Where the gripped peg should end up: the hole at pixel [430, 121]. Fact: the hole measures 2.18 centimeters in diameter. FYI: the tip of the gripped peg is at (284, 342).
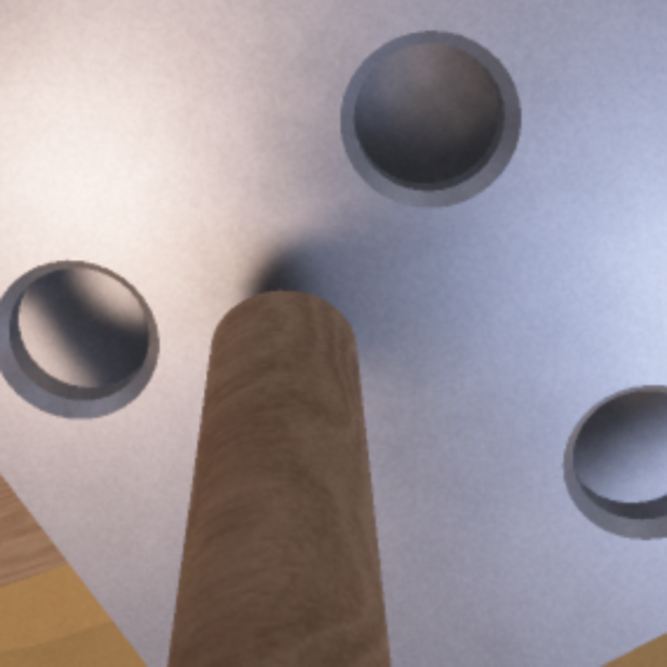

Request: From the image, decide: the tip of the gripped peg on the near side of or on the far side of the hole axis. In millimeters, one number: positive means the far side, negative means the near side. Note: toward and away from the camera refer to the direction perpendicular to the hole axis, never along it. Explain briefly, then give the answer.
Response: Tip at (284, 342), hole at (430, 121)
Gap along the axis ≈ 8.0 mm
Pushed straight in, it lands at (287, 318)
Its miss has a component of 188.1 px to the far side
Scale that way ≈ 6.58 px/mm
Offset = 188.1 / 6.58 = 28.6 mm
Answer: 28.6
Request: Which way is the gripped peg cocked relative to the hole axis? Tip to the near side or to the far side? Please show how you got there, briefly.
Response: If it were straight, the gripped peg would be seen about 26° from end-on
It's seen about 39° from end-on
Its rear end leans 39 - 26 = 13° to the far side, so its tip points to the near side
Answer: Near side
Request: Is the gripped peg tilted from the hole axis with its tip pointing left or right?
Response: Left
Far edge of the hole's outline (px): (434, 194)
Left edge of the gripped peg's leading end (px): (226, 346)
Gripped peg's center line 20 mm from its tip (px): (282, 451)
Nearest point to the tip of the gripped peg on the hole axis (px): (436, 132)
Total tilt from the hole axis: 13 deg
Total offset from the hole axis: 36.5 mm
